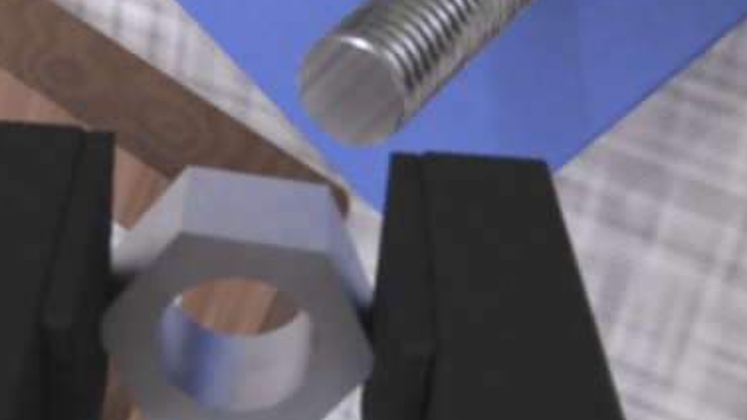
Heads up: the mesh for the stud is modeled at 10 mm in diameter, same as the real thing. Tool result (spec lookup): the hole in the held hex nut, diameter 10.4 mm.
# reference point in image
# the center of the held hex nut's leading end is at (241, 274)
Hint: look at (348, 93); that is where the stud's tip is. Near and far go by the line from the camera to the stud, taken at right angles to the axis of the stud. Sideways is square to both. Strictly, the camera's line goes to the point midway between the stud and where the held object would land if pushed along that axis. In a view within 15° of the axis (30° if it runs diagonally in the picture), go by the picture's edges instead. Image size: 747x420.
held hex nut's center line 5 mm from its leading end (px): (238, 315)
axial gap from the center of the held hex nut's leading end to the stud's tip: 25.7 mm
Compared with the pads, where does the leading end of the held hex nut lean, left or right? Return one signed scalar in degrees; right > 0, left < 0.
0
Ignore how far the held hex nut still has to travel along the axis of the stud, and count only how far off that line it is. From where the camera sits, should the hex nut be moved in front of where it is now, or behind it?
behind
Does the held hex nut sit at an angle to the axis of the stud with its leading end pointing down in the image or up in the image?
up
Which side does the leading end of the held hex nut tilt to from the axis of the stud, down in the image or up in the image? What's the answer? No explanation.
up
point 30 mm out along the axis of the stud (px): (148, 272)
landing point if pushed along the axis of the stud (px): (402, 118)
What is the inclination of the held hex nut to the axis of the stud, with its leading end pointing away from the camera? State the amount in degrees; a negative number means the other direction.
+18
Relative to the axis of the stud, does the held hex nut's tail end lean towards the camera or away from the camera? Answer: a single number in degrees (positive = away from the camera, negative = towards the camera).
-18
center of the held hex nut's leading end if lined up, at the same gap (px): (181, 243)
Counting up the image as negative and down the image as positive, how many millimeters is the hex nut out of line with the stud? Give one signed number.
+4.3 mm
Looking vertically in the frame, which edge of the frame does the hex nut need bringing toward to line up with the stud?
The top edge
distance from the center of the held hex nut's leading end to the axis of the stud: 4.8 mm
